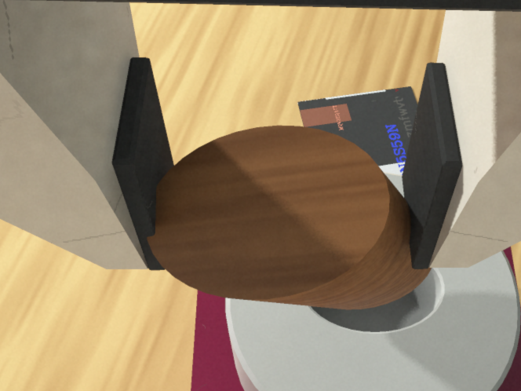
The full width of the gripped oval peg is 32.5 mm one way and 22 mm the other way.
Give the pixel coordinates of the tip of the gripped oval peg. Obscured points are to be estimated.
x=356, y=255
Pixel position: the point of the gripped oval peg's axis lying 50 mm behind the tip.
x=275, y=217
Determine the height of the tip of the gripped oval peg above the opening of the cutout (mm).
26.3 mm
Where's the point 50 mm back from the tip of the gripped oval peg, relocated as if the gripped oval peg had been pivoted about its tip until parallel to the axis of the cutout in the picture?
x=391, y=96
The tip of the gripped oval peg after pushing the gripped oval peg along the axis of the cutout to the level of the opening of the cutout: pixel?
x=345, y=303
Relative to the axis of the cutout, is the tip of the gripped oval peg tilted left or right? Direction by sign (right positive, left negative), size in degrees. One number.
+12
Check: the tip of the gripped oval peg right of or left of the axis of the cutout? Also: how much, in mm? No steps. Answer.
Left, 5.3 mm
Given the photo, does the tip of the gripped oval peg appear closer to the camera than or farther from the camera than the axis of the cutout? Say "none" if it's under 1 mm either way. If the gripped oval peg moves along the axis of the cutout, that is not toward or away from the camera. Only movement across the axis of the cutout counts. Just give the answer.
Closer
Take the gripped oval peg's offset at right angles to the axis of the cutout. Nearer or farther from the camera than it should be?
nearer
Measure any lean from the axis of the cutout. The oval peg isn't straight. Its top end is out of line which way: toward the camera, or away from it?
toward
